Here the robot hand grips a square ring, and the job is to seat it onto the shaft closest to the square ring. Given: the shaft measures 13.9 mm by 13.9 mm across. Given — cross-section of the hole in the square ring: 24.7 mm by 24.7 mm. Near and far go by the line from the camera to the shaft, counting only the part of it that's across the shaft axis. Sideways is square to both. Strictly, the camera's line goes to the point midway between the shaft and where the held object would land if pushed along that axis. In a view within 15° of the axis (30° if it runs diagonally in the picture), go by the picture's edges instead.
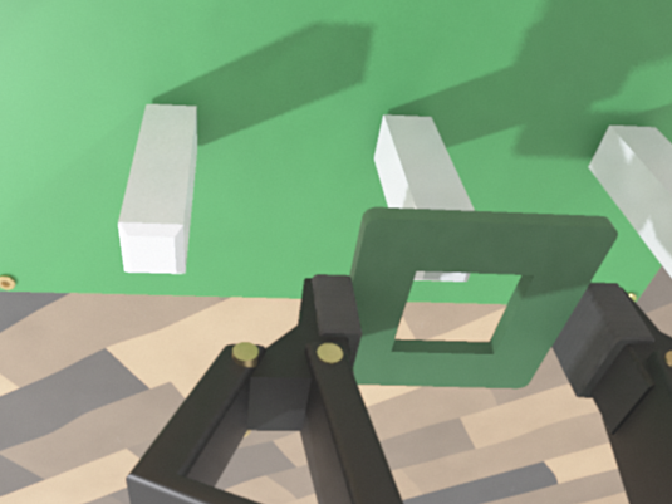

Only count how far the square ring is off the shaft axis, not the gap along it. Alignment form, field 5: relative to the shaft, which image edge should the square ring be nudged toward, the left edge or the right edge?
Right edge
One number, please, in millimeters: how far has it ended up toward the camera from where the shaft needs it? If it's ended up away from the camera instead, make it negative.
-4 mm
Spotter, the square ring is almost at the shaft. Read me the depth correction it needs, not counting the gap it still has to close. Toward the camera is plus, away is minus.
+4 mm
